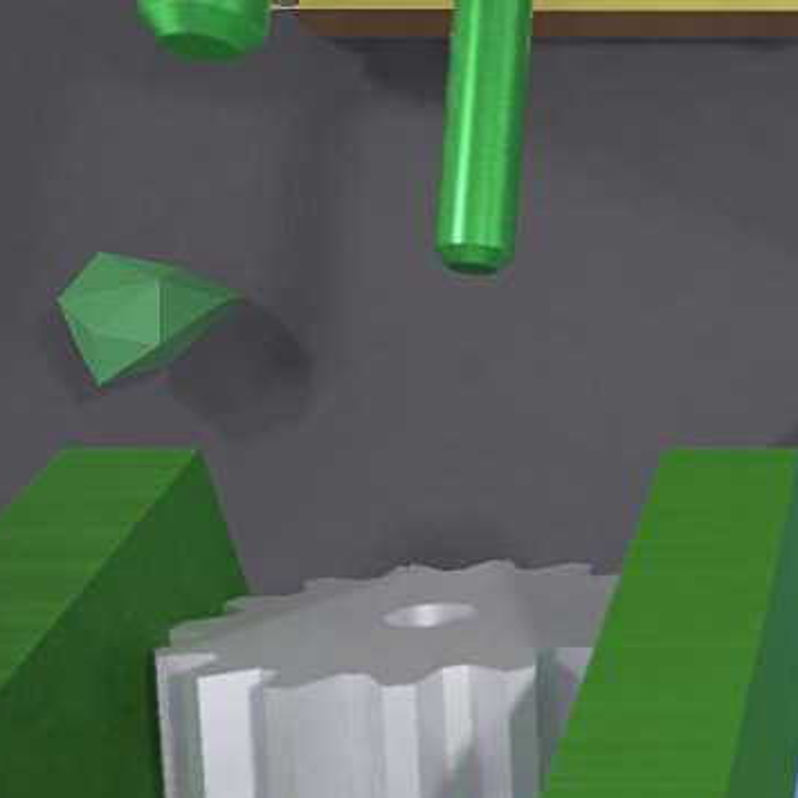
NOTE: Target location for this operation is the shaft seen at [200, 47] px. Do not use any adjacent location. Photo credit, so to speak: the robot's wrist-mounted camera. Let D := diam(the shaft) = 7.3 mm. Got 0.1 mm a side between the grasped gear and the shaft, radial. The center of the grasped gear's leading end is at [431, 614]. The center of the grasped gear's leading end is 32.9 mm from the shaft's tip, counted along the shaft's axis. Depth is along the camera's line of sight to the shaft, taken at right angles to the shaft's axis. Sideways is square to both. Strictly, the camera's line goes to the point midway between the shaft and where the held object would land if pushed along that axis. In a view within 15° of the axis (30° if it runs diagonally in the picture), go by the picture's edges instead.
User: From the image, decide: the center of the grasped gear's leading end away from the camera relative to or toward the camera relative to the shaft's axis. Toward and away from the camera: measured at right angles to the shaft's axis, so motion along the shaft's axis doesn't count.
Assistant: Away
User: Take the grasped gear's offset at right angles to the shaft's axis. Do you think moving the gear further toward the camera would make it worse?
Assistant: No
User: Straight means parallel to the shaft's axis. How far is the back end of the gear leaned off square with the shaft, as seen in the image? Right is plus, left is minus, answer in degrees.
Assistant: 8°
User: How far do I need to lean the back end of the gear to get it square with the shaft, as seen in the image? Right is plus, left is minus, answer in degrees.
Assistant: -8°
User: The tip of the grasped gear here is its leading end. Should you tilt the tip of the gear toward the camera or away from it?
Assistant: away
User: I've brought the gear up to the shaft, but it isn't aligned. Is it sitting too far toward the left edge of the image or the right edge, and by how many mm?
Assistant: The right edge, 19.0 mm
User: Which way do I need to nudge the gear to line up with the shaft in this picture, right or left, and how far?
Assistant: Left, 19.0 mm
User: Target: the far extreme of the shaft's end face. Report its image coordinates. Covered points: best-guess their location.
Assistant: [202, 61]
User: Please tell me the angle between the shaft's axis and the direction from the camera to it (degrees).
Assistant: 68 degrees
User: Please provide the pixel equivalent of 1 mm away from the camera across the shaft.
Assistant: 6.3
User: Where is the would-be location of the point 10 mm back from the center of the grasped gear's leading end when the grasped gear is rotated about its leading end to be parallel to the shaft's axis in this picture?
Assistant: [421, 732]
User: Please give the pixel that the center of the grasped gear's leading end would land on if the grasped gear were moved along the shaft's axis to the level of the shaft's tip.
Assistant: [460, 253]
